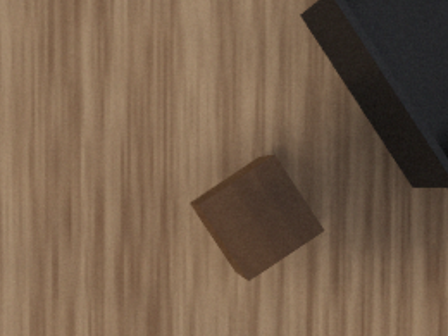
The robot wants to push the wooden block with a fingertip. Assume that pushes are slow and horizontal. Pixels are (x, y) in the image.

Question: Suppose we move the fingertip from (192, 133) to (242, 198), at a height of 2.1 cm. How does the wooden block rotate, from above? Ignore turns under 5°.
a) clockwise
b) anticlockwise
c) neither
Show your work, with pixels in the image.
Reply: In the image, it goes mostly down.
The center of mass is at (254, 216).
The push's line passes through the center of mass.
Pushing down, through the center of mass, slides it with almost no turn.
Answer: c
